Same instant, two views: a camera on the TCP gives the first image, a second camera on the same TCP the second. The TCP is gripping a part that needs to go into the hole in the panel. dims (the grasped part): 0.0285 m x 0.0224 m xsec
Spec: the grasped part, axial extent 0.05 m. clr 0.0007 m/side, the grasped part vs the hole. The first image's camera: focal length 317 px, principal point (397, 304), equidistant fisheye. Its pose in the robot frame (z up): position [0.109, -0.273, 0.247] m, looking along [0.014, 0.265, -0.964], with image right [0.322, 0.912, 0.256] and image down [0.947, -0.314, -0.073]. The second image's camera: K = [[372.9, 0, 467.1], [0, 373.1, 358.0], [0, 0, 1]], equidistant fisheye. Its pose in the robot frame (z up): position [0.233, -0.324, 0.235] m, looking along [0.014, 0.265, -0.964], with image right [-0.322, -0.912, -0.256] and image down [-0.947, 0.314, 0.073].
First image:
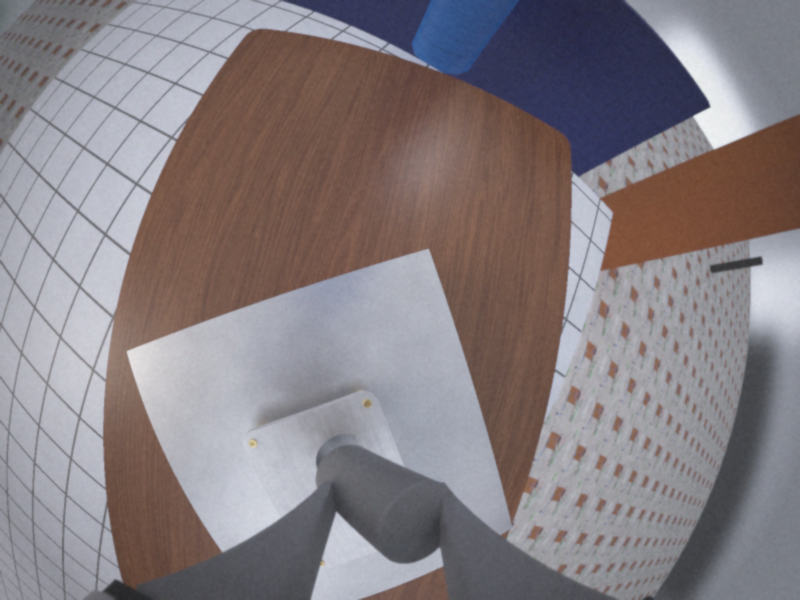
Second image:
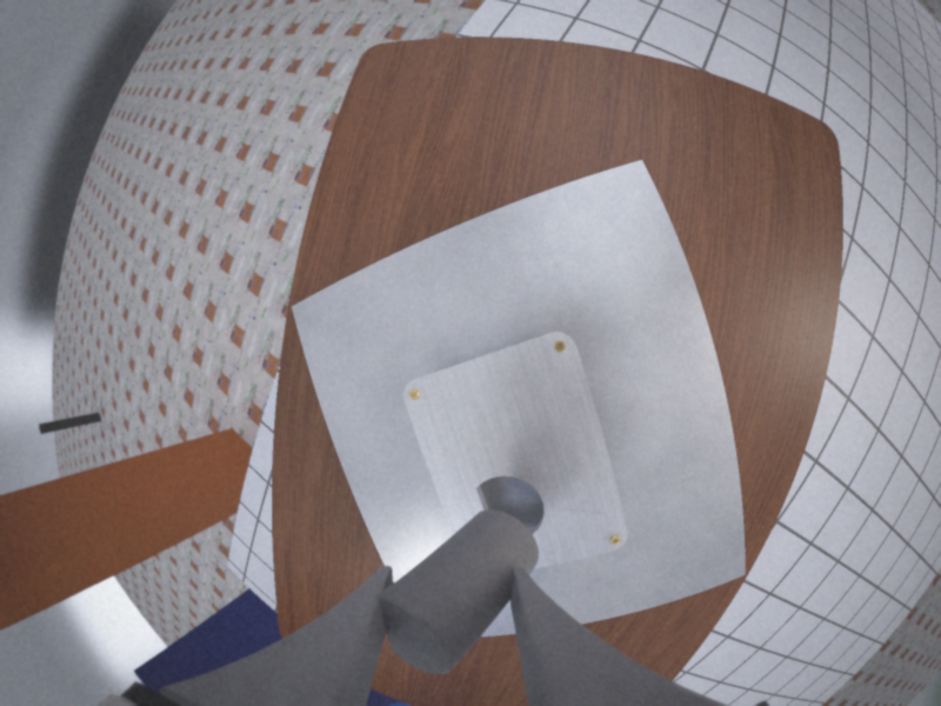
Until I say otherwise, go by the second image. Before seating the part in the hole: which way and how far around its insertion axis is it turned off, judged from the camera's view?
clockwise 18.9°

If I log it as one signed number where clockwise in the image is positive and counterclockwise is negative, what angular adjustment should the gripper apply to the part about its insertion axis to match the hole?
-18.9°

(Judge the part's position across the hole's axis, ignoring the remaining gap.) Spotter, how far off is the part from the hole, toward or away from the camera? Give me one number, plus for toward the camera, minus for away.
-2.1 mm

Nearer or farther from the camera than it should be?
farther

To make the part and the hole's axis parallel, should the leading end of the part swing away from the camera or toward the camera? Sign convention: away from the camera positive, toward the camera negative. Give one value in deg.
10.1

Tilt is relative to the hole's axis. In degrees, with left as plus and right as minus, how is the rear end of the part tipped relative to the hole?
+16.4°

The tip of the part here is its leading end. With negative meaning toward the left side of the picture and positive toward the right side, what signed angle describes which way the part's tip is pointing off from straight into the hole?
+16.4°

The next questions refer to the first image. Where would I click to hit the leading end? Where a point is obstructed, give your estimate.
(347, 476)

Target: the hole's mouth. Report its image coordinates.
(346, 462)

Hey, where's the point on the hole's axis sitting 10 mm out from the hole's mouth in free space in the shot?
(349, 471)

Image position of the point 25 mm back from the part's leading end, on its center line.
(377, 497)

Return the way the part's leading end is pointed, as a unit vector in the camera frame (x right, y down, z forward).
[-0.55, 0.16, 0.82]

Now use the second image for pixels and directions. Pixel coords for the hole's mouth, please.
(506, 510)

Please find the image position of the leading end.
(501, 543)

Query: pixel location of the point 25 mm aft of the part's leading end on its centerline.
(461, 586)

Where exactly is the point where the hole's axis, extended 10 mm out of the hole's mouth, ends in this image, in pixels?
(501, 522)

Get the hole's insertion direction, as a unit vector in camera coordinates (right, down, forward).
[0.26, -0.07, 0.96]

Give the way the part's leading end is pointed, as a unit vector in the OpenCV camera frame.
[0.55, -0.16, 0.82]

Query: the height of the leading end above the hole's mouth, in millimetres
20.4

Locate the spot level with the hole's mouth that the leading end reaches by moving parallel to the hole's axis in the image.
(510, 516)

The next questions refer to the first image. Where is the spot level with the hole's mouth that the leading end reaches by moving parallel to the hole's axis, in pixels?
(342, 457)

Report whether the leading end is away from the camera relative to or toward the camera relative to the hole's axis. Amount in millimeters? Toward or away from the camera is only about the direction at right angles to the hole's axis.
3.0 mm toward

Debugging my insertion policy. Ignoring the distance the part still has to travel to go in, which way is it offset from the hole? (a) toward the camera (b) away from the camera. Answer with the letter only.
a

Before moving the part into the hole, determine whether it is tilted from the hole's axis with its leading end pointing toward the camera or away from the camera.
away

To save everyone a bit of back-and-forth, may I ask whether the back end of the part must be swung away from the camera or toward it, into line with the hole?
Away
